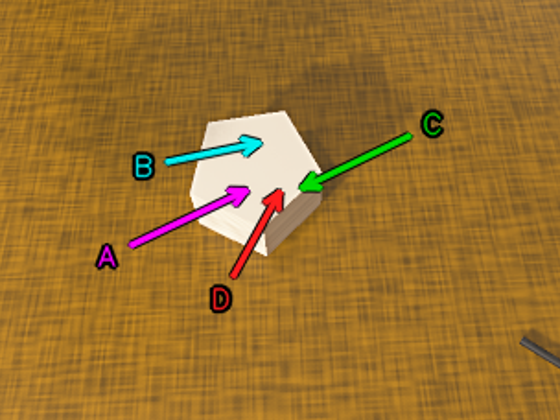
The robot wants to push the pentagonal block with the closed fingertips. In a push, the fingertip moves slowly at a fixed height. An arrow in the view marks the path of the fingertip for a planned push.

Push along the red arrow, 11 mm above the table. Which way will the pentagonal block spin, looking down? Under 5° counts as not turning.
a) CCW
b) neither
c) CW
a
